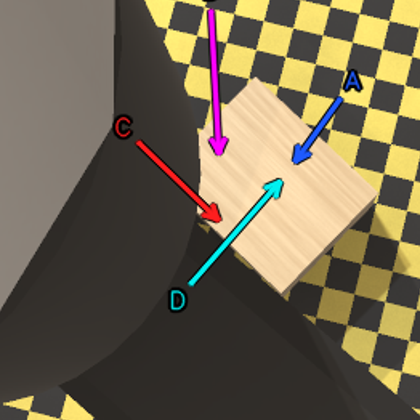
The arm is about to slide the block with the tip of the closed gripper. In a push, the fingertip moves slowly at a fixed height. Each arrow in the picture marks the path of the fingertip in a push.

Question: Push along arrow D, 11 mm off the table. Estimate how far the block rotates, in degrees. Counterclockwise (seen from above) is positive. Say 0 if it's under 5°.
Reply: 0
